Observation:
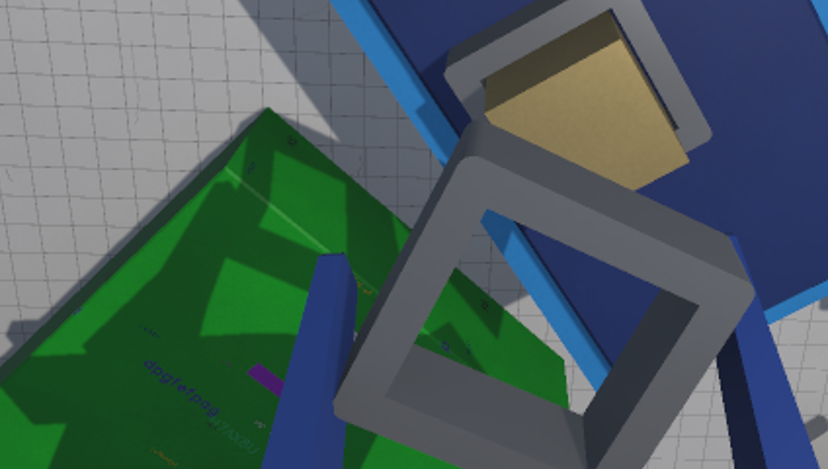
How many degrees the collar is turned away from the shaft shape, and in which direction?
33.1° counterclockwise
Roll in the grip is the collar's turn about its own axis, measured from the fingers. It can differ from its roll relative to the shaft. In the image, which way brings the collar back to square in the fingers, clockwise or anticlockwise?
anticlockwise
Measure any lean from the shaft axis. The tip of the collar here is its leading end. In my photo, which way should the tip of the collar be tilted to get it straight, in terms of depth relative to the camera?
Toward the camera
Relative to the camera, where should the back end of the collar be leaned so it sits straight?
Away from the camera
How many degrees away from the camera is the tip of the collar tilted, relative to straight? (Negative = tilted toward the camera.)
3.0°
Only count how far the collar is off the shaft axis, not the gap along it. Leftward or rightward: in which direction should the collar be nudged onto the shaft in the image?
Rightward
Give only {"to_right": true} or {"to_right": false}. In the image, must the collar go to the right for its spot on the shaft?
{"to_right": true}
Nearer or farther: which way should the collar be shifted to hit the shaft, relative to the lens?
Nearer
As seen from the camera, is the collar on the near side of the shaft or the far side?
far
